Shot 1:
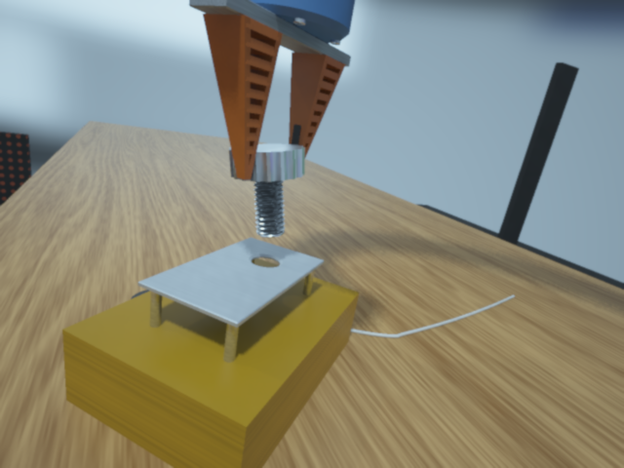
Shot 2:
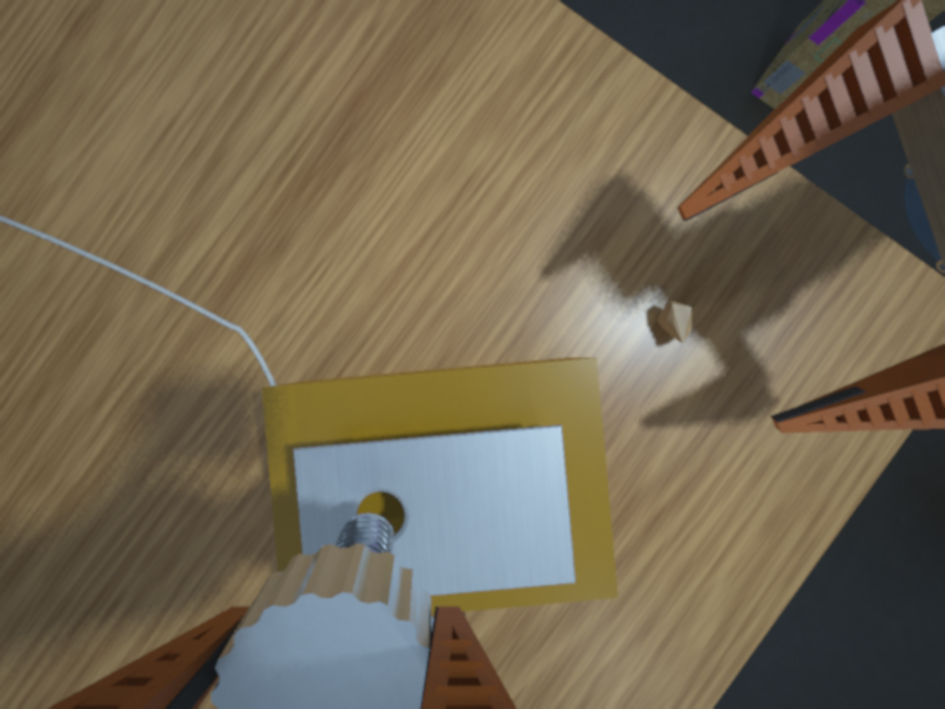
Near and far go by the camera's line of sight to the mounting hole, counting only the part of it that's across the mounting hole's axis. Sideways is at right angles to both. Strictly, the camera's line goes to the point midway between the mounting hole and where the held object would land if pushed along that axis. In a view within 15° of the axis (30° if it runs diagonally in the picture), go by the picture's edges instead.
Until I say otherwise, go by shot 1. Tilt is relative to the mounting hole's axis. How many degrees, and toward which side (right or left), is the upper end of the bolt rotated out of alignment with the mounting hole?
10° to the left

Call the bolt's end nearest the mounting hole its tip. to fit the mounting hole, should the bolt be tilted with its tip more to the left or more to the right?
left

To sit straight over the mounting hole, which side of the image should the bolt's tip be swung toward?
Left

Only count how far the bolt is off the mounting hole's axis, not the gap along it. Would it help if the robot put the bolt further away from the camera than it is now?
Yes

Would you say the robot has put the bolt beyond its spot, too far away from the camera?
No
